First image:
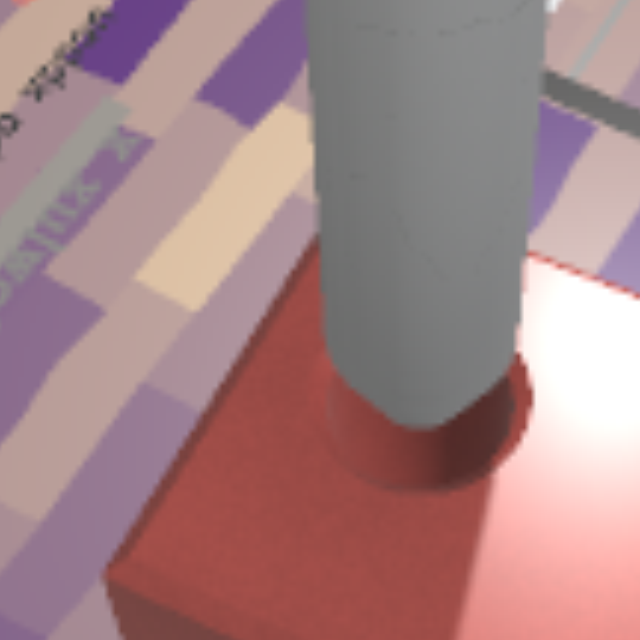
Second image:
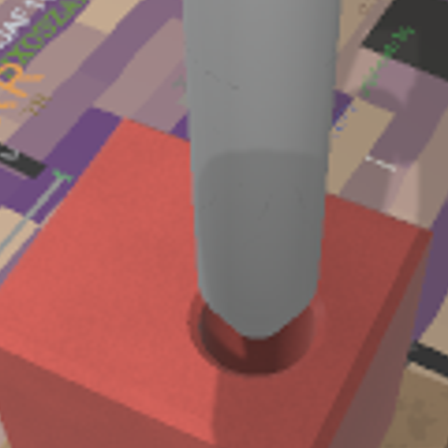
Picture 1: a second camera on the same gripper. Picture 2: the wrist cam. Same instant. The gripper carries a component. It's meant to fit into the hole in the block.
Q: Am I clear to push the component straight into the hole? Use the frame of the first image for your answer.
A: Yes. It's lined up and straight, so push it straight in.
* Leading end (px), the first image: (420, 389)
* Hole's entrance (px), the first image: (420, 395)
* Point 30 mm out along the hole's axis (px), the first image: (424, 181)
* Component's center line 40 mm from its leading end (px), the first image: (425, 80)
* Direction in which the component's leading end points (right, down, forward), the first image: [0.00, 0.65, 0.76]
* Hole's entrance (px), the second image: (257, 319)
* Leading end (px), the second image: (257, 314)
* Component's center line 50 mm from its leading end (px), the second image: (261, 54)
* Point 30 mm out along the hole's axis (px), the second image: (259, 181)
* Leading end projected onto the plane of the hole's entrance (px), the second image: (257, 318)
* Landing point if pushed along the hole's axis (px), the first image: (420, 395)
